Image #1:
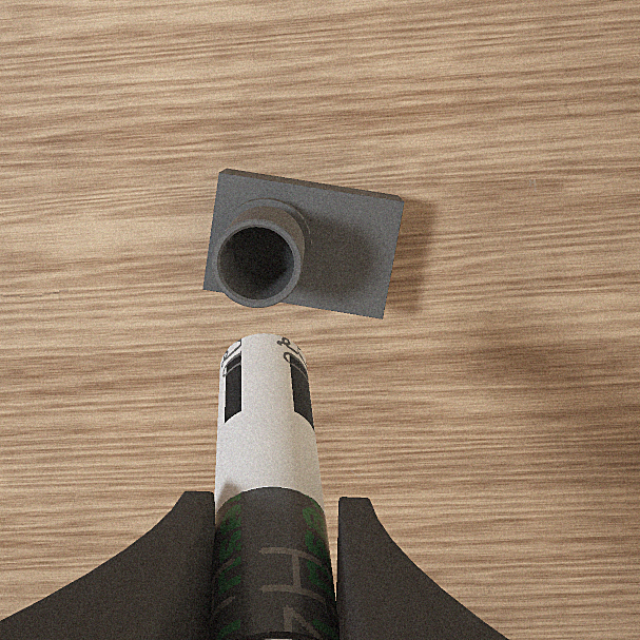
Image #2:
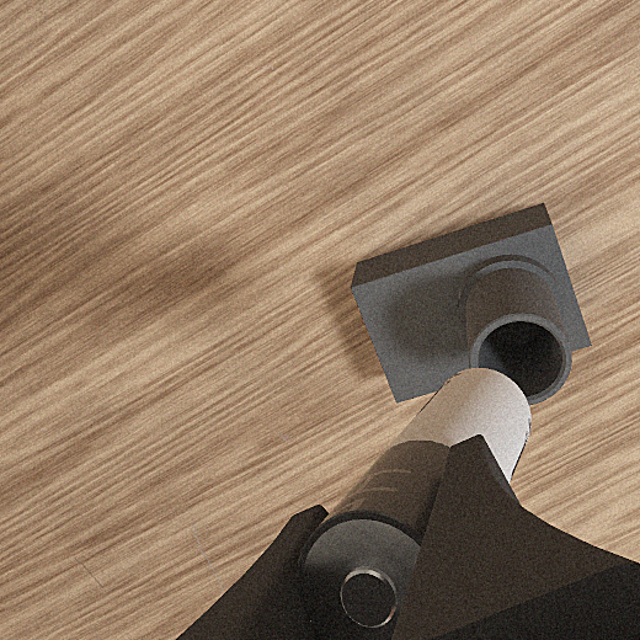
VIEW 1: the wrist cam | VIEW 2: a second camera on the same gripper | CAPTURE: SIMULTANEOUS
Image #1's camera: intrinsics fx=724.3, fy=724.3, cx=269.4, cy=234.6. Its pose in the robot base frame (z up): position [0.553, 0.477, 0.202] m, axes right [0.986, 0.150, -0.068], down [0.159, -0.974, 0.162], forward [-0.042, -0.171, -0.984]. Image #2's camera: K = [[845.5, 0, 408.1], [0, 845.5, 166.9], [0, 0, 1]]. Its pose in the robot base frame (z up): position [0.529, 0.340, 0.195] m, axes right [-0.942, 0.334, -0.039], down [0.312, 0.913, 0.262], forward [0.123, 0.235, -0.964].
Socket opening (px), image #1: (256, 264)
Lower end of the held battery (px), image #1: (263, 367)
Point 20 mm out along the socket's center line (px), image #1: (249, 281)
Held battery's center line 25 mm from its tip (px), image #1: (266, 454)
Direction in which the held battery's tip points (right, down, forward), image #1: [-0.03, -0.47, 0.88]
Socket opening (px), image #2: (520, 361)
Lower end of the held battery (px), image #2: (482, 416)
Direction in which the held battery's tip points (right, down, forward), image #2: [0.27, -0.02, 0.96]
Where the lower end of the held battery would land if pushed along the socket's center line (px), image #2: (474, 321)
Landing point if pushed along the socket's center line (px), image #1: (275, 315)
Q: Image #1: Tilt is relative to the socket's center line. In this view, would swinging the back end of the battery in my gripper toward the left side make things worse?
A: No
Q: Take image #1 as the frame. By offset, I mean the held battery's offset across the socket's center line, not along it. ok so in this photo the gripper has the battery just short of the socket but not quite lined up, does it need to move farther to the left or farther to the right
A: farther to the left
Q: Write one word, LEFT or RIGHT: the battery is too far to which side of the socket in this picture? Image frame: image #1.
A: RIGHT
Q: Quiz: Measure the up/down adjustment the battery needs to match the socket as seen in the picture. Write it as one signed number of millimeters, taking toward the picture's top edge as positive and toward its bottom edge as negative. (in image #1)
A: +14.0 mm
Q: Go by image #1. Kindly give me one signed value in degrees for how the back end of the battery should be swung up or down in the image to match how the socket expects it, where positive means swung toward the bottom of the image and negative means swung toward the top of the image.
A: -19°
